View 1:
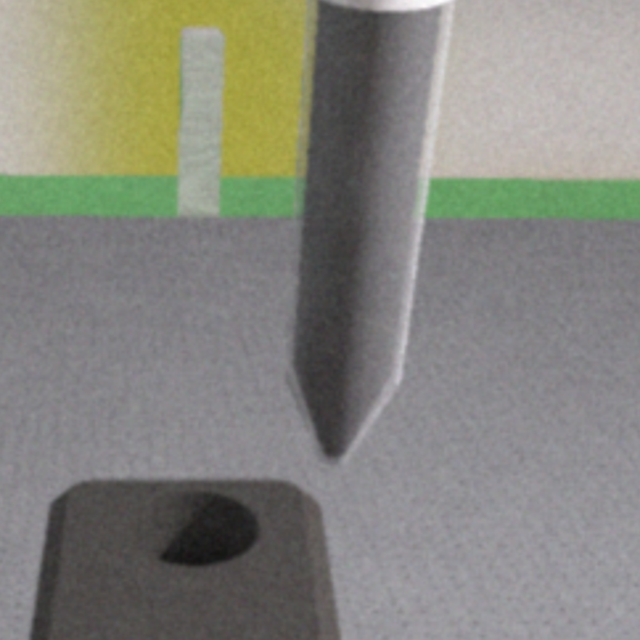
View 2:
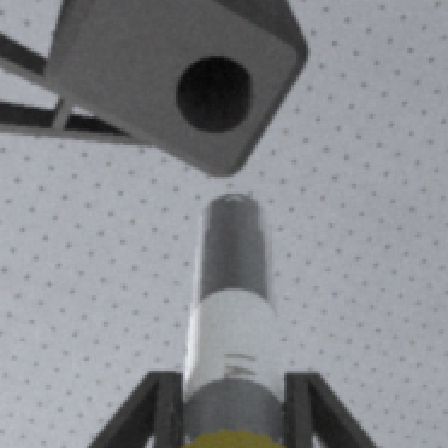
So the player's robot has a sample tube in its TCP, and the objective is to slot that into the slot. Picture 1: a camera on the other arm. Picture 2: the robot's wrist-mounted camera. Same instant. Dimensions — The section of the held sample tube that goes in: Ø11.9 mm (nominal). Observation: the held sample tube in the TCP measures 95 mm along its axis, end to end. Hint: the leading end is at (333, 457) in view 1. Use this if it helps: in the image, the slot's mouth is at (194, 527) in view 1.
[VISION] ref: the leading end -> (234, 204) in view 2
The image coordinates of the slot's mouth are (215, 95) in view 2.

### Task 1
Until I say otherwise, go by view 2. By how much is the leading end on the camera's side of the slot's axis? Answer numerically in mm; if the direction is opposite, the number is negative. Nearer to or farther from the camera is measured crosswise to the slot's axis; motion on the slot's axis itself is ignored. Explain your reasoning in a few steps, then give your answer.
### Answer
View 2: leading end at (234, 204), slot at (215, 95)
View 1: leading end at (333, 457), slot at (194, 527)
Let g be the gap along the axis, d the offset away from view 2's camera, and s the offset to the right in view 2
s ≈ -0.2 mm
In view 2 it looks 18.6 mm out along the axis: 0.31 g + 0.95 d = 18.6
In view 1 it looks 7.6 mm out along the axis: 0.82 g + 0.37 d + 0.43 s = 7.6
Solving: g = 0.6 mm, d = 19.4 mm
Answer: -19.4
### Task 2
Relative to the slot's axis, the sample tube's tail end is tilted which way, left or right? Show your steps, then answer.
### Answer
Leading end at (234, 204)
50 mm back along its center line: (233, 339)
If it were straight, that would be at (261, 353)
The difference has a component of 24.8 px left
At about 7.49 px/mm, that's 24.8 / 7.49 = 3.3 mm
Its tail end leans asin(3.3 / 50) = 4° that way, so its leading end points right
Answer: Left
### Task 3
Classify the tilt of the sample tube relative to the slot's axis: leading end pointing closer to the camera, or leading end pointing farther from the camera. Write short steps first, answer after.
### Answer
Leading end at (234, 204)
50 mm back along its center line: (233, 339)
If it were straight, that would be at (261, 353)
The difference has a component of 18.3 px closer to the camera
At about 6.45 px/mm, that's 18.3 / 6.45 = 2.8 mm
Its tail end leans asin(2.8 / 50) = 3° that way, so its leading end points farther from the camera
Answer: Farther
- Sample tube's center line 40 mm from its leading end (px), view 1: (372, 75)
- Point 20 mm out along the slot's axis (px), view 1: (195, 343)
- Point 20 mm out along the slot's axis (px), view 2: (223, 137)
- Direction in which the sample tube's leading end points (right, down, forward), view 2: [0.00, -0.46, 0.89]
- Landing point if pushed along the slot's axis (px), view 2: (234, 202)
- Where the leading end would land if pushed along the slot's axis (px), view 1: (332, 461)
